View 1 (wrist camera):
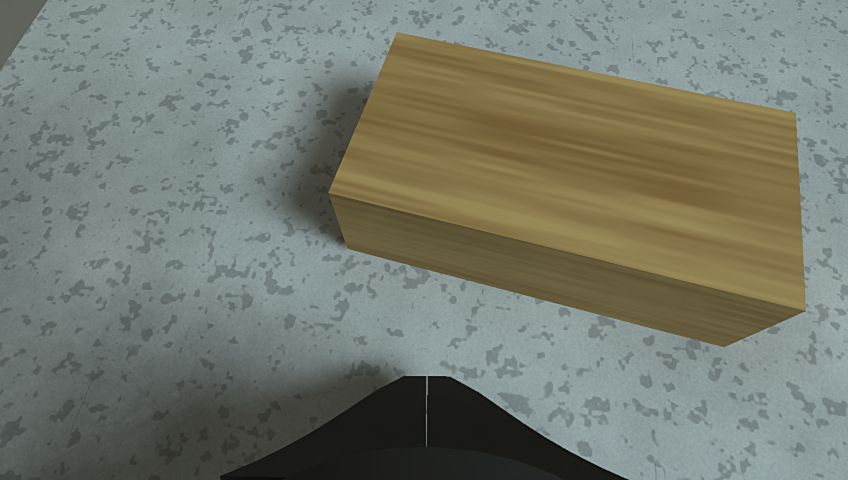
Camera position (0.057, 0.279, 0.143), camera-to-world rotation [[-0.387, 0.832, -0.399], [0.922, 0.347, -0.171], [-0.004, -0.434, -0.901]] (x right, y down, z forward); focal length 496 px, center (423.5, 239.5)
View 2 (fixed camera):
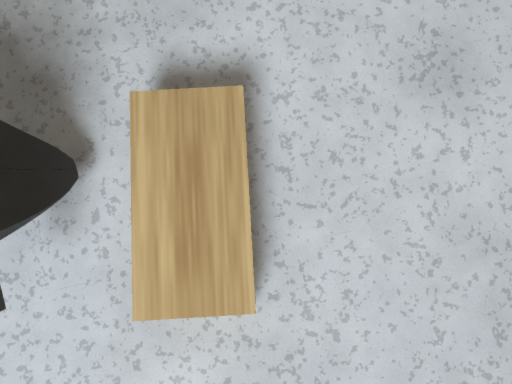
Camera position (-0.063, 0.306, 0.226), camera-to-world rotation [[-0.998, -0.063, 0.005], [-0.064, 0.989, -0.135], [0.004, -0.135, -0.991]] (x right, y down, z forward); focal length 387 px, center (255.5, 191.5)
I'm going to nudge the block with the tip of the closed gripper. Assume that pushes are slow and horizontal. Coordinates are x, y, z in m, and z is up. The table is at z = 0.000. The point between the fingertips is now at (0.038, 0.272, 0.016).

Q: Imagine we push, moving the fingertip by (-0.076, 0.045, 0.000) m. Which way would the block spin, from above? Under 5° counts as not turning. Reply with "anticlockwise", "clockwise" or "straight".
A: anticlockwise

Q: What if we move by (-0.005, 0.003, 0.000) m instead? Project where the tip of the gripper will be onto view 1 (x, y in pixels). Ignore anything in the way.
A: (447, 371)

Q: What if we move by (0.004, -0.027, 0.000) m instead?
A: (322, 356)

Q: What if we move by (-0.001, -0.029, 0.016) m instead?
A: (312, 320)
